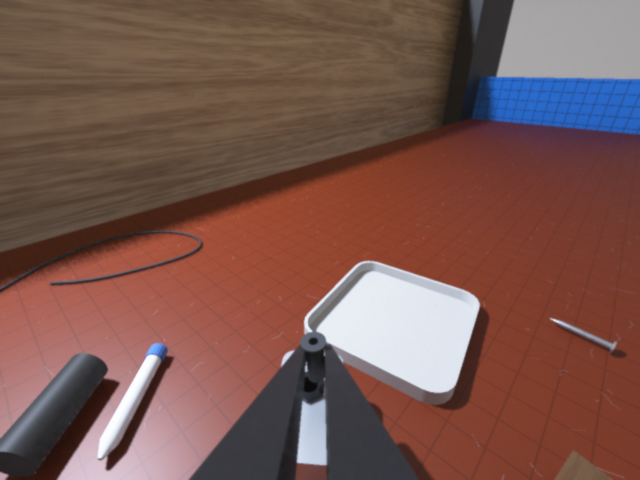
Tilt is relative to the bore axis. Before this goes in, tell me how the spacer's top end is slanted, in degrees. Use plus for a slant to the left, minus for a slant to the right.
+4°
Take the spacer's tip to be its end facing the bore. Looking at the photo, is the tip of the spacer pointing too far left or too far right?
It's pointing too far right.
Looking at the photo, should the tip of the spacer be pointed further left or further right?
It should be pointed further left.
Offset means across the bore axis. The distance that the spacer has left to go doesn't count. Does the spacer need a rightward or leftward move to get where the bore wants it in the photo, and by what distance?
Leftward, 4.3 mm
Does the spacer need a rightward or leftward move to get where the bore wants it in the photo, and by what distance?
Leftward, 4.3 mm
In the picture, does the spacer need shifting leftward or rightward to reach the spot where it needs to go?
It needs shifting leftward.
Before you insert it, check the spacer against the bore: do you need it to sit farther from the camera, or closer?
Farther
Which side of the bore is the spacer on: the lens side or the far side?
the lens side
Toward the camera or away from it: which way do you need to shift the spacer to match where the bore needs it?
Away
